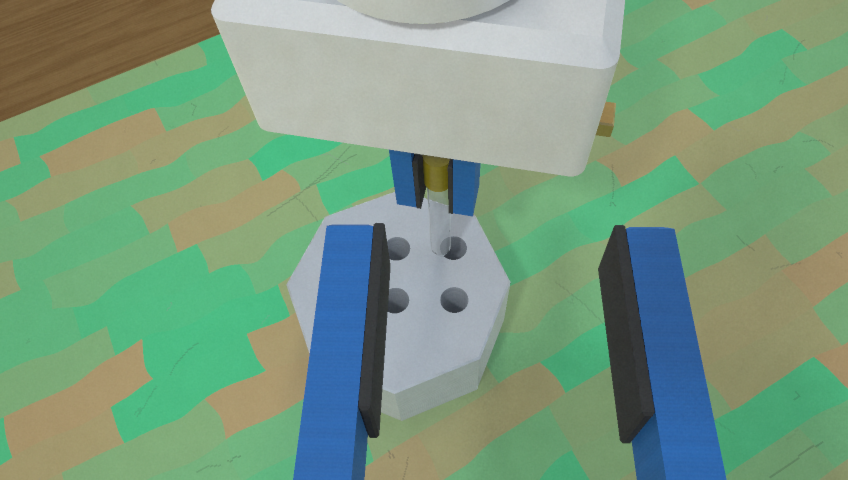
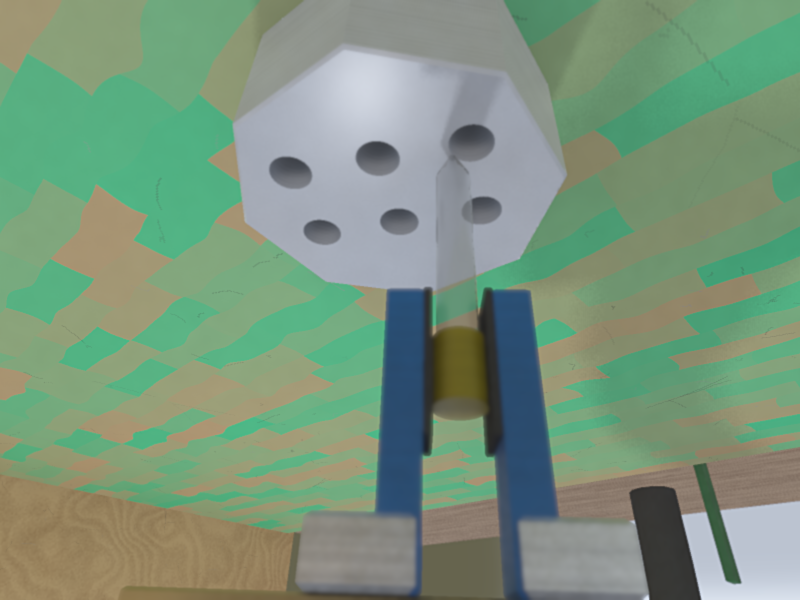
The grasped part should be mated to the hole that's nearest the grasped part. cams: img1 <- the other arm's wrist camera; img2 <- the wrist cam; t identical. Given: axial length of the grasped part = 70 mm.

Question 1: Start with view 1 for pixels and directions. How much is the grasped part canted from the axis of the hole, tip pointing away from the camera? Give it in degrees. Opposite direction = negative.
-1
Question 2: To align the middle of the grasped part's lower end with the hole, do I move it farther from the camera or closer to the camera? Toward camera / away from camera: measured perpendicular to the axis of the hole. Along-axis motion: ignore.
farther
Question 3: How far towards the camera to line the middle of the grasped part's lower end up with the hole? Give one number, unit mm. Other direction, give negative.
-4
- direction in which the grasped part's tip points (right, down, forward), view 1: [0.04, 0.51, 0.86]
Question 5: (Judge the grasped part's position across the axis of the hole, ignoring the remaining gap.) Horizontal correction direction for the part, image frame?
right
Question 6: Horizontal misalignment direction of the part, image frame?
left
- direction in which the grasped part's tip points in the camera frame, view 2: [0.04, -0.81, 0.58]
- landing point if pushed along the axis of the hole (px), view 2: (452, 157)
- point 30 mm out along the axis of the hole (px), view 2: (477, 232)
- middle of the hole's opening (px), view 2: (471, 143)
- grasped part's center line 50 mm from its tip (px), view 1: (438, 188)
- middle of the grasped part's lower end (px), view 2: (452, 158)
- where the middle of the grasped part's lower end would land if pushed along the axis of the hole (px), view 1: (440, 255)
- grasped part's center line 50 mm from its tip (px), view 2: (457, 318)
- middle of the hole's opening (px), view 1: (453, 247)
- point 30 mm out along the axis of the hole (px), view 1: (453, 211)
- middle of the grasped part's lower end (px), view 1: (440, 255)
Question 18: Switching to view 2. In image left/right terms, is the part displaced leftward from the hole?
Yes
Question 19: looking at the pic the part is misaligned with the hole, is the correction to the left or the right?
to the right
